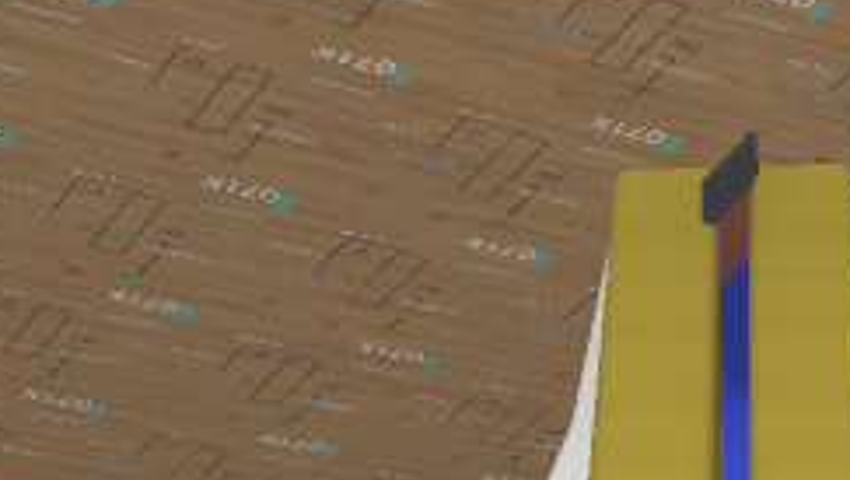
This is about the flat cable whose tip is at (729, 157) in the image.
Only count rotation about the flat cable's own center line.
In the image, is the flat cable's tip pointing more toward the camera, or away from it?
toward
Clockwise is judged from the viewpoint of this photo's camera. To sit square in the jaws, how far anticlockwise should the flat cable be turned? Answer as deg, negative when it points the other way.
28
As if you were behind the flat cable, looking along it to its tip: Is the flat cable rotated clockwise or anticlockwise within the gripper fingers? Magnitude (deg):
anticlockwise, 28°
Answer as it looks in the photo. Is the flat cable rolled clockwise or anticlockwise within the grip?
clockwise
